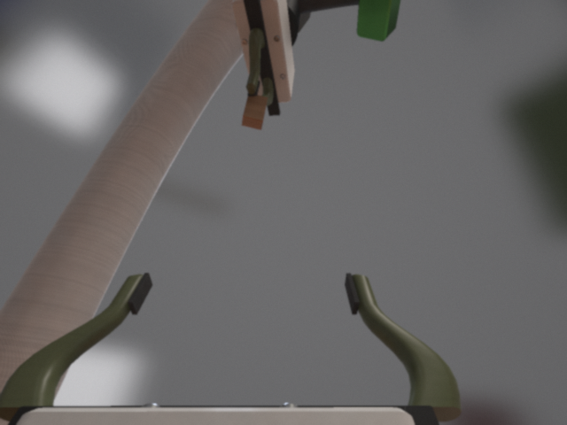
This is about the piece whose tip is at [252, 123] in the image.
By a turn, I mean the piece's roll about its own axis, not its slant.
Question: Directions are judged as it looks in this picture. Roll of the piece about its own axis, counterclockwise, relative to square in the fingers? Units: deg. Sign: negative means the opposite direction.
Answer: -21

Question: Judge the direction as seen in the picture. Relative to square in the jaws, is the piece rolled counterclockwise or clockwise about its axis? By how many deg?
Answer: 21 degrees clockwise
